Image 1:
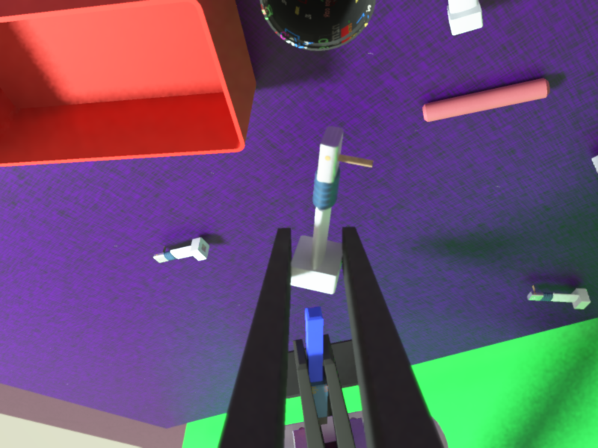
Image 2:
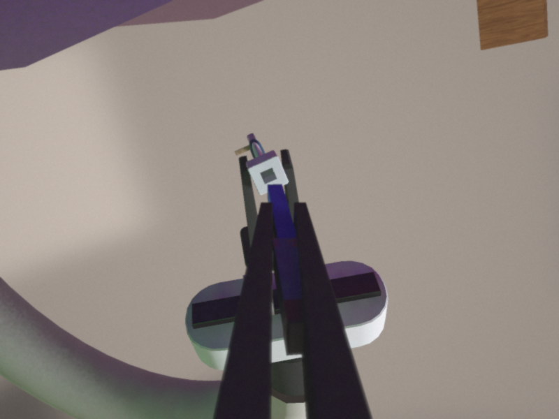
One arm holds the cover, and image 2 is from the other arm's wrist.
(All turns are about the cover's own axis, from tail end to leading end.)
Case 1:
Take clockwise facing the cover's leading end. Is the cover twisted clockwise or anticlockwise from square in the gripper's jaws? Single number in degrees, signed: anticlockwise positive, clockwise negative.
+14

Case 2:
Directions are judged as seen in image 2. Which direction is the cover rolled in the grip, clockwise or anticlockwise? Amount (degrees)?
Anticlockwise, 14°
